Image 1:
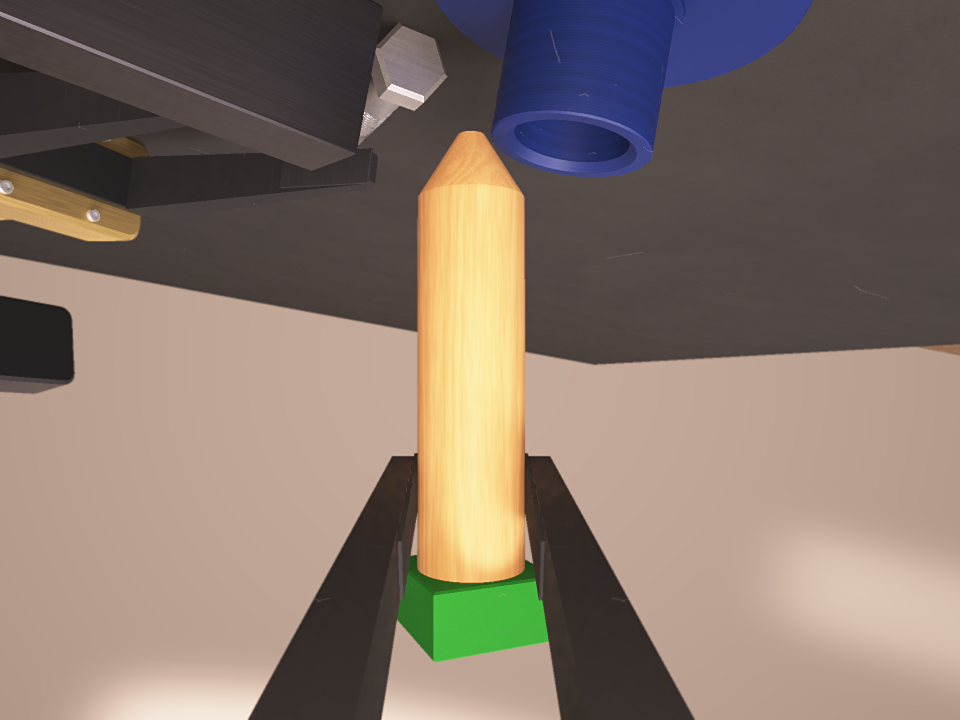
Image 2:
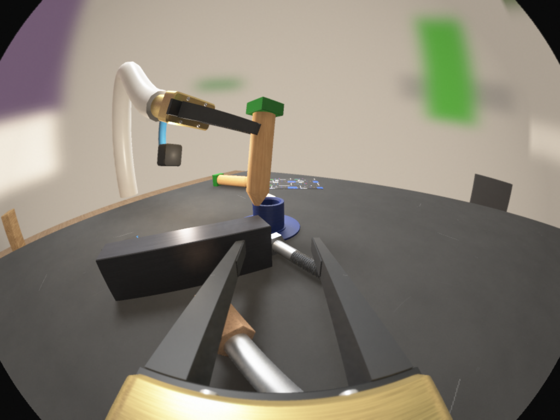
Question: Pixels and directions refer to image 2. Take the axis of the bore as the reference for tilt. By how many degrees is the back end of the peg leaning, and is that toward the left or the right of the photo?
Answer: 6°, toward the right.
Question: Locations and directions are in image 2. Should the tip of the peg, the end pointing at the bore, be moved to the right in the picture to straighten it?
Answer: Yes
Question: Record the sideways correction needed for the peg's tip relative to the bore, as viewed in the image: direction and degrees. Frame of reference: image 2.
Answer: Right, 6°
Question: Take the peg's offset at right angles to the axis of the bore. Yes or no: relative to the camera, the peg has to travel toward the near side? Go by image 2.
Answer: No
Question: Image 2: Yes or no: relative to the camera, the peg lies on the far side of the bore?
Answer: No
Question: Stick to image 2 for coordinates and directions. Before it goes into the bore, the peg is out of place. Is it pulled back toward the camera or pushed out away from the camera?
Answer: Pulled back
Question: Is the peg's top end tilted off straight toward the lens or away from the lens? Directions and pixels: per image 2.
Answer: Away from the lens, 8 degrees.
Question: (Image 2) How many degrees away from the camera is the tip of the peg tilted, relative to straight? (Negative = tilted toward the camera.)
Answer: -8°
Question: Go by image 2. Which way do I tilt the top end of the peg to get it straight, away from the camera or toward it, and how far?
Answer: Toward the camera, 8 degrees
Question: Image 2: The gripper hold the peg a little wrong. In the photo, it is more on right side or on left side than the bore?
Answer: Left side
